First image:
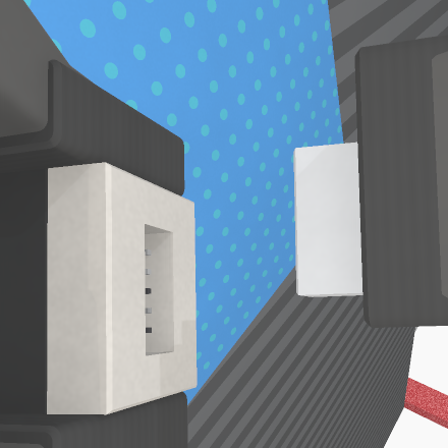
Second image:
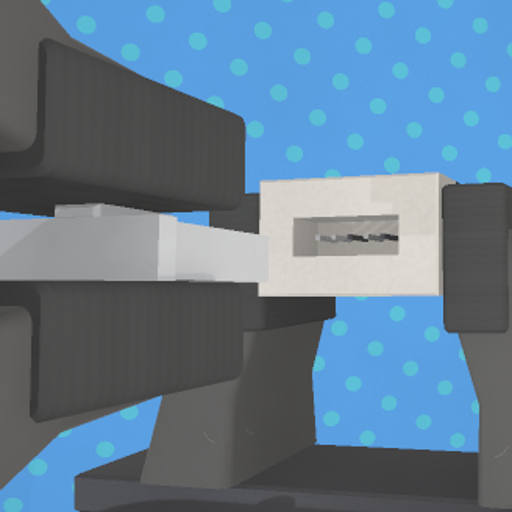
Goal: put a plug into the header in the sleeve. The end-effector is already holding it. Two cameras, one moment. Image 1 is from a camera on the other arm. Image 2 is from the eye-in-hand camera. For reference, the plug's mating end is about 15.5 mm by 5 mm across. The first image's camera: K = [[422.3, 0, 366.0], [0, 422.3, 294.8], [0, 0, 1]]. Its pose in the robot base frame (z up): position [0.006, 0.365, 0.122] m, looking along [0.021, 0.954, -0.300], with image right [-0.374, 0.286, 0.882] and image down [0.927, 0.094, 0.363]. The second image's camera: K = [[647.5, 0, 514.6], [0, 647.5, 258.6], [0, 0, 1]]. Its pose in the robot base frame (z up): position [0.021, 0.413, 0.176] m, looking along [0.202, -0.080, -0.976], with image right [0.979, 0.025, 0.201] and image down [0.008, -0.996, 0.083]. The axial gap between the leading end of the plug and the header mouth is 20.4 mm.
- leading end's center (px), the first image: (301, 226)
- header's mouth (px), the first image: (160, 290)
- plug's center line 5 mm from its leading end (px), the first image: (345, 223)
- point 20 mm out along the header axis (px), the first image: (311, 283)
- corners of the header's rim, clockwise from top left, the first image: (144, 223), (172, 232), (174, 351), (145, 356)
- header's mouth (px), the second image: (344, 236)
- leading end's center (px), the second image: (207, 260)
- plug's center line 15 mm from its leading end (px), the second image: (91, 251)
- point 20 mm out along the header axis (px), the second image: (258, 221)
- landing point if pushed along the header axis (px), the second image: (305, 266)
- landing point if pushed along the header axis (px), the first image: (136, 237)

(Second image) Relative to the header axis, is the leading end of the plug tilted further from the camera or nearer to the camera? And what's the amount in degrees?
0°

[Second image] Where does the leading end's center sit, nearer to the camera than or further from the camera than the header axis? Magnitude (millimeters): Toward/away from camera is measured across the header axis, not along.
further, 5.5 mm

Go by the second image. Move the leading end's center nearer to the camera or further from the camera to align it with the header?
nearer
